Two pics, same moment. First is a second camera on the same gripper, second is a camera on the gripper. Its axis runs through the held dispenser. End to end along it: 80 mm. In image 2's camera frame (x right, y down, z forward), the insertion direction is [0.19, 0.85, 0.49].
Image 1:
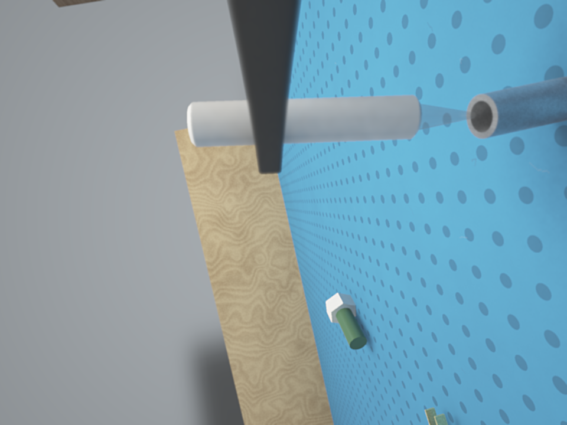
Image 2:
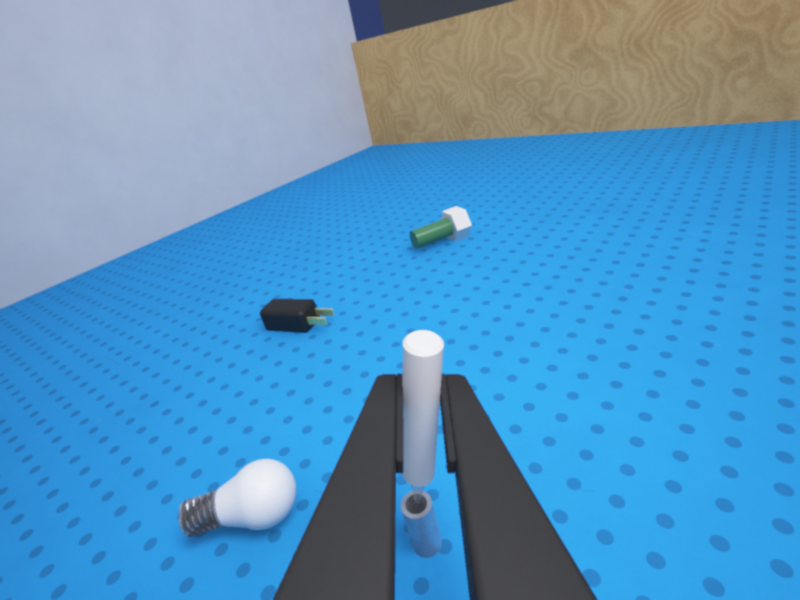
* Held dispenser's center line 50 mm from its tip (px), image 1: [299, 121]
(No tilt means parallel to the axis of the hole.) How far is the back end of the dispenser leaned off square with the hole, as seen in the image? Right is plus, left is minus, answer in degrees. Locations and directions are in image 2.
10°
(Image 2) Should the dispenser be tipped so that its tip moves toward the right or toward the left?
Its tip should move toward the right.
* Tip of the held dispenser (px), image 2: [417, 501]
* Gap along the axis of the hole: 1.9 mm
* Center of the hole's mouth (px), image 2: [416, 503]
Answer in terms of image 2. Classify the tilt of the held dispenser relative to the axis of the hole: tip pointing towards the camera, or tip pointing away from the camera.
Away
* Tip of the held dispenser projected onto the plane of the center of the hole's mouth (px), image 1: [480, 113]
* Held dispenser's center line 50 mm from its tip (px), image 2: [420, 412]
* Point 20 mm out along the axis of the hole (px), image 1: [416, 130]
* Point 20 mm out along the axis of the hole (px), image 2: [407, 470]
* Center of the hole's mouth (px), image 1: [481, 116]
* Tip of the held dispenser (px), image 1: [474, 115]
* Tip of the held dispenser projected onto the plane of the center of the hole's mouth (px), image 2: [418, 504]
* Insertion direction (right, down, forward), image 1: [0.97, -0.22, 0.10]
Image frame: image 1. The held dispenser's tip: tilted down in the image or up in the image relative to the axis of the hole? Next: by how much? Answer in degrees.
Down, 10 deg
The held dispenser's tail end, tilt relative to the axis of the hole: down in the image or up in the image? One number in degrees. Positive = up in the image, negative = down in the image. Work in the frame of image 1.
10
